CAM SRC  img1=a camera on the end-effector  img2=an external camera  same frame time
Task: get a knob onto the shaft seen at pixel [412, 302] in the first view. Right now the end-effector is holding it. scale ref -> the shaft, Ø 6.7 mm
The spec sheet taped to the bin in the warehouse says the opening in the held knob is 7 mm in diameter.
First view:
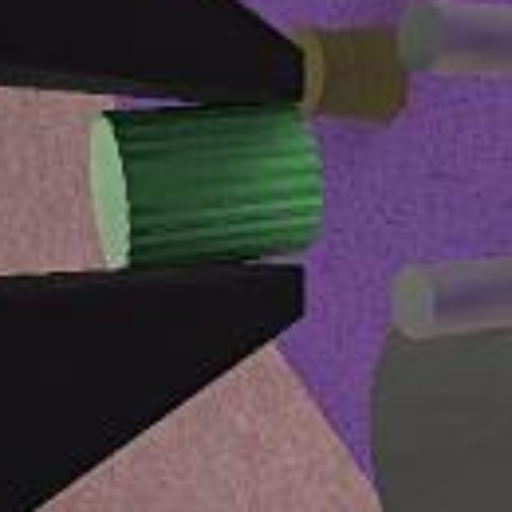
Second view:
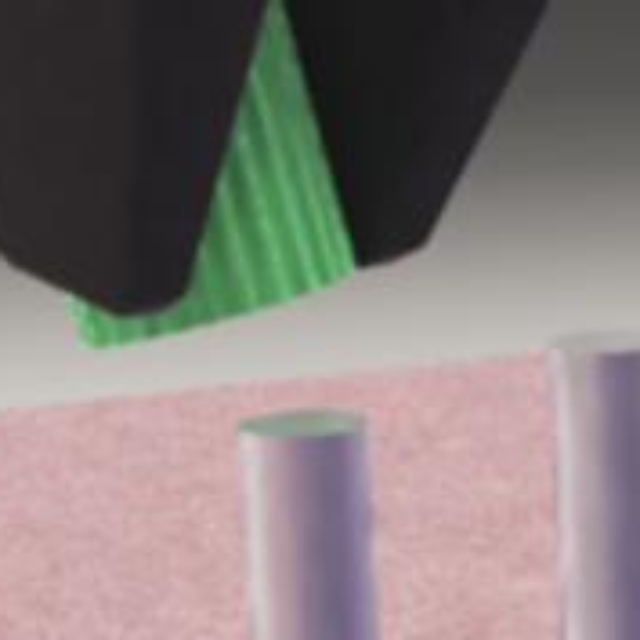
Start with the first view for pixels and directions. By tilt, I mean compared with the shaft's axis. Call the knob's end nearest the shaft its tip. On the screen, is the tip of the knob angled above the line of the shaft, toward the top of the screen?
Yes
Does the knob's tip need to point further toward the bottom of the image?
Yes
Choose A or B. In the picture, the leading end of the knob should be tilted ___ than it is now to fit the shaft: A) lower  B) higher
A
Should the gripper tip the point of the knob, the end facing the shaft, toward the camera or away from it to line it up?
Away from it
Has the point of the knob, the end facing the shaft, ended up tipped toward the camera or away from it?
Toward the camera
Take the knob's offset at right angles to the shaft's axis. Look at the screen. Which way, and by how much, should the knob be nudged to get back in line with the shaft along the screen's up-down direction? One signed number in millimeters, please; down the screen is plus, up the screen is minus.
+12.8 mm
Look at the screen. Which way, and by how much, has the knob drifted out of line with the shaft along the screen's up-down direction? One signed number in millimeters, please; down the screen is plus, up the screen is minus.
-12.8 mm
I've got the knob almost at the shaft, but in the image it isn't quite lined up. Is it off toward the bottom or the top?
top
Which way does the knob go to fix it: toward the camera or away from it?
Toward the camera, 14.2 mm.
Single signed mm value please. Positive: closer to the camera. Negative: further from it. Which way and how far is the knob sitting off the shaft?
-14.2
